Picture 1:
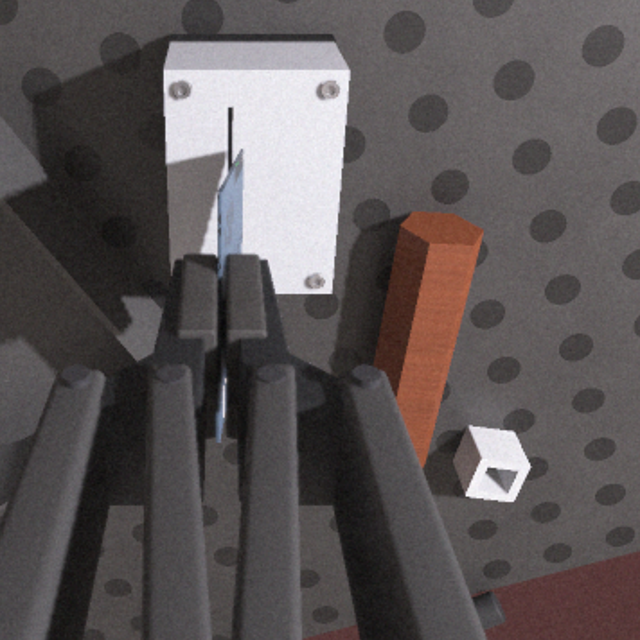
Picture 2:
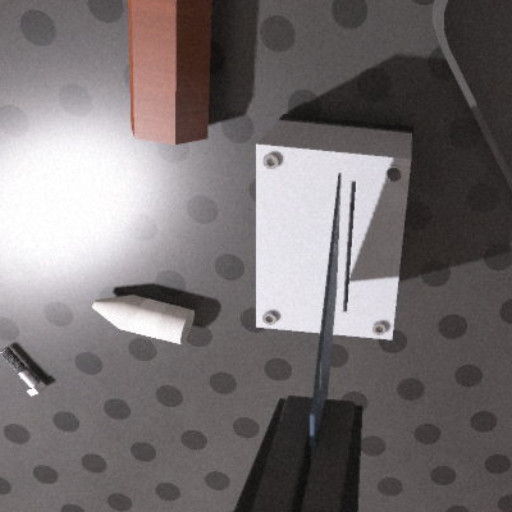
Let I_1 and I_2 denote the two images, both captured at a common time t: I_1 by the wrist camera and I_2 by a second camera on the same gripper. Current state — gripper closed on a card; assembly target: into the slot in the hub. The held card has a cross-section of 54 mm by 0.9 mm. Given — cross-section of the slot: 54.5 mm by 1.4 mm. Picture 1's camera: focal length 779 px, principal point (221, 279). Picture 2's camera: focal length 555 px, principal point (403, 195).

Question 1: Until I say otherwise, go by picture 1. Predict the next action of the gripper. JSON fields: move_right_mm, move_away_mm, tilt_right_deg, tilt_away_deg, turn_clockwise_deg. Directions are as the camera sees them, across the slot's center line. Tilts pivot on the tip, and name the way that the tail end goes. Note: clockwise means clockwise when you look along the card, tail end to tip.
{"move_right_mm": -3.1, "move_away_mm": -10.4, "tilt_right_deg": 4, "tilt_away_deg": 15, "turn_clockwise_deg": 0}
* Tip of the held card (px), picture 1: (240, 236)
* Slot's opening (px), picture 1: (229, 191)
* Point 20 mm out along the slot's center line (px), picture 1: (229, 218)
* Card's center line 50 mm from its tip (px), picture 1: (230, 277)
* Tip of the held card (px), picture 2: (337, 236)
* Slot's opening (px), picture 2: (349, 249)
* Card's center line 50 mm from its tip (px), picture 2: (325, 353)
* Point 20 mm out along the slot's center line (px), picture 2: (343, 276)
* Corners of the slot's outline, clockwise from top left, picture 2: (352, 184), (355, 184), (347, 309), (343, 309)
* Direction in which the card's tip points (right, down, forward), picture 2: [-0.03, -0.59, 0.81]
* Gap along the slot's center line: 11 mm
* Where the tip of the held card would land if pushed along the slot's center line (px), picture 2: (341, 223)
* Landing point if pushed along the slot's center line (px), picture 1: (240, 221)
